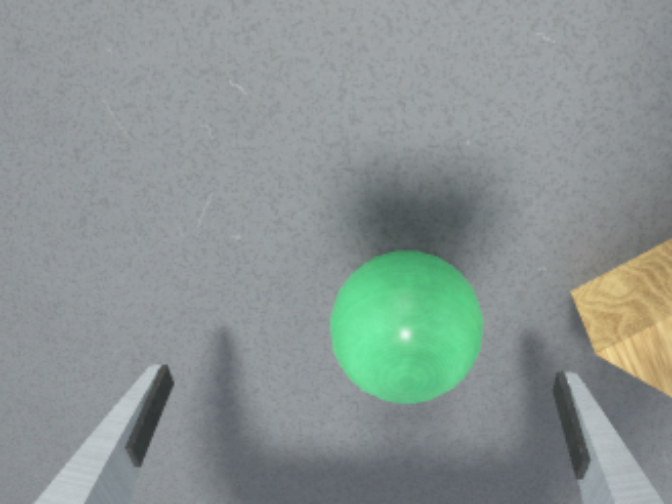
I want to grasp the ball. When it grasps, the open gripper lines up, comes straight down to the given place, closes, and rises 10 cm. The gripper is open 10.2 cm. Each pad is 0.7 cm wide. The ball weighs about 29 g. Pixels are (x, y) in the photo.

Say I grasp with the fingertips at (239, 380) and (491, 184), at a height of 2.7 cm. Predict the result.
A finger catches its edge, and pushes it aside.
